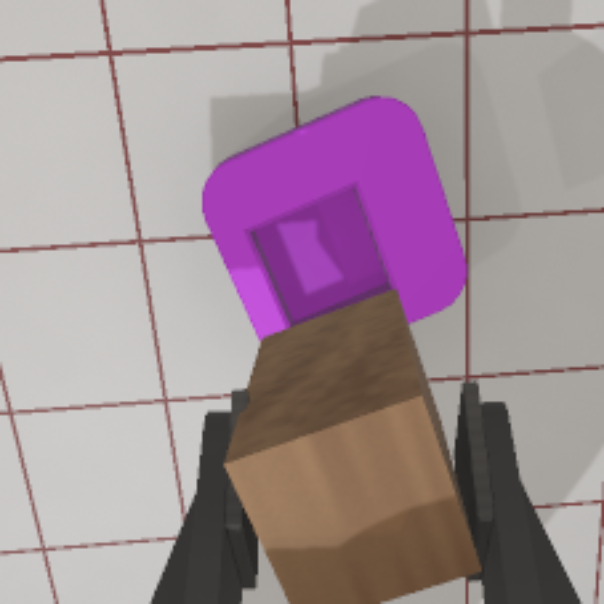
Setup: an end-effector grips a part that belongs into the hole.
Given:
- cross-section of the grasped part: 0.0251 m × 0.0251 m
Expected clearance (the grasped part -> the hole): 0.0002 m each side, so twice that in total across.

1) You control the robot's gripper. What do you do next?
Swing the part's back end 4 degrees to the right, pivoting on its tip. Move the part 2.4 mm to the left and 11.0 mm toward the top of the picture. Then guide it straight in.
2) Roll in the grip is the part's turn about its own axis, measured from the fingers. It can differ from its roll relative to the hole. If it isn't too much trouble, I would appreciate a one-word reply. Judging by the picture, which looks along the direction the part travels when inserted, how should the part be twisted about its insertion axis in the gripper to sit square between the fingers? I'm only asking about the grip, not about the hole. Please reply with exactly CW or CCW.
CW
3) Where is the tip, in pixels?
(353, 378)
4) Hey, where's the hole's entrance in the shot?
(324, 265)
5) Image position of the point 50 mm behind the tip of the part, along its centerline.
(356, 494)
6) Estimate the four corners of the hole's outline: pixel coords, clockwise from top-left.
(249, 232), (355, 187), (395, 296), (295, 338)
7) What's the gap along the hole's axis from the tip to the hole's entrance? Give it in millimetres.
Unclear when looking along the axis: roughly 48 to 71 mm. A look from the side would help.
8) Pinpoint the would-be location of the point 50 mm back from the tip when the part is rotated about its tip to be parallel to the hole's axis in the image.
(382, 486)
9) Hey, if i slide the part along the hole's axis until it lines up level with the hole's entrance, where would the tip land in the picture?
(335, 313)
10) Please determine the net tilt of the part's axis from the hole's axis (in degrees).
4 degrees
